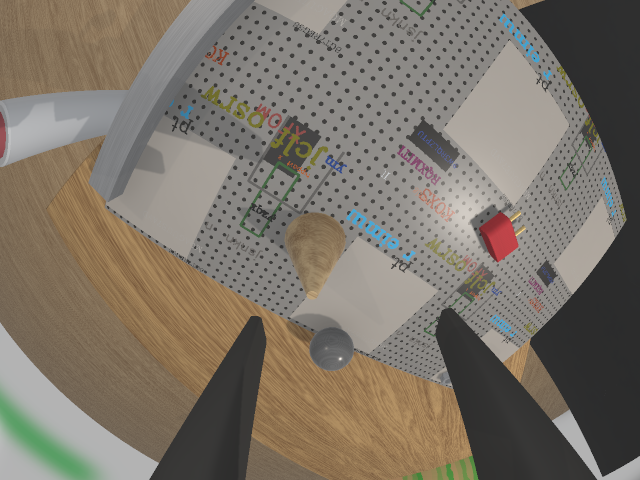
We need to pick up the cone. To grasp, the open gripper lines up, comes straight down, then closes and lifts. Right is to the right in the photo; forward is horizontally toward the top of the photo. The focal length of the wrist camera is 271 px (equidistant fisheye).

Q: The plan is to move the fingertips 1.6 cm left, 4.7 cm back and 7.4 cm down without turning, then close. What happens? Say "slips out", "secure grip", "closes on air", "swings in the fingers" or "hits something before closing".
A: closes on air

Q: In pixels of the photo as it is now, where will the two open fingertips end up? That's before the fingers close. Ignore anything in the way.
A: (267, 302) and (368, 300)

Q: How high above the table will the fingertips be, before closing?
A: 5.2 cm

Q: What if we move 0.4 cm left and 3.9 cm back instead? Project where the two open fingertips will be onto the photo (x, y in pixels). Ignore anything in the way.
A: (266, 379) and (410, 374)

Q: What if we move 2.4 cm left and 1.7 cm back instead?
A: (220, 349) and (380, 350)

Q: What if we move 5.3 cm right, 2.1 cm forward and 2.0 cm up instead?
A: (413, 325) and (567, 300)

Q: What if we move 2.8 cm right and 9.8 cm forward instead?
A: (335, 60) and (543, 92)
